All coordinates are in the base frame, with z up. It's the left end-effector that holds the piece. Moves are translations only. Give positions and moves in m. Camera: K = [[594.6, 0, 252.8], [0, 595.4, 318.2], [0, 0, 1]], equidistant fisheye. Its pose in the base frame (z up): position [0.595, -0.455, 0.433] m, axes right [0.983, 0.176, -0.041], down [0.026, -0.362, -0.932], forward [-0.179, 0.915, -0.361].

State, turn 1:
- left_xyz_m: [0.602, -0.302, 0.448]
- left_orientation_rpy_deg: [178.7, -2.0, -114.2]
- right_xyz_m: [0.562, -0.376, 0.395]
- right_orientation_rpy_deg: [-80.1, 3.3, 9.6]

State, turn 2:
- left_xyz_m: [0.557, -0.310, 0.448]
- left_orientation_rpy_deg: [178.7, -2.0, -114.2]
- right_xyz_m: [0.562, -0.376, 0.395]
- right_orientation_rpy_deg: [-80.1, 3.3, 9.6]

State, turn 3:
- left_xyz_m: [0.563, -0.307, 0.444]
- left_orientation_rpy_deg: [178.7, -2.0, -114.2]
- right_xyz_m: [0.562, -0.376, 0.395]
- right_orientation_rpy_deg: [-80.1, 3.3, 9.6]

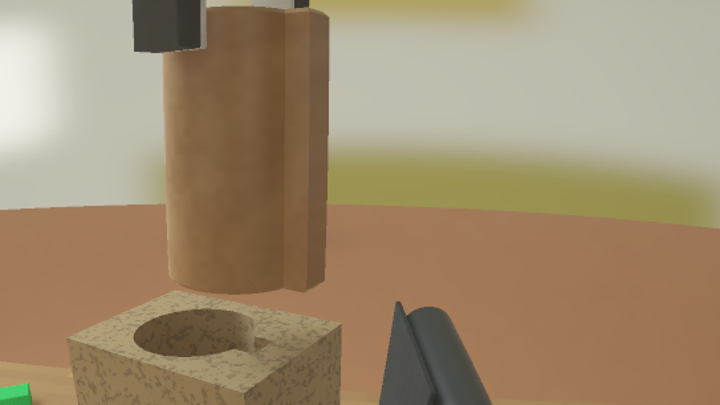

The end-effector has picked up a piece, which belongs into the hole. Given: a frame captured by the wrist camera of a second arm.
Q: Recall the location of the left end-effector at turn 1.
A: [0.602, -0.302, 0.448]
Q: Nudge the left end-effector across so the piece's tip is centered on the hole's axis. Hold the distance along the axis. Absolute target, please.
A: [0.549, -0.301, 0.444]
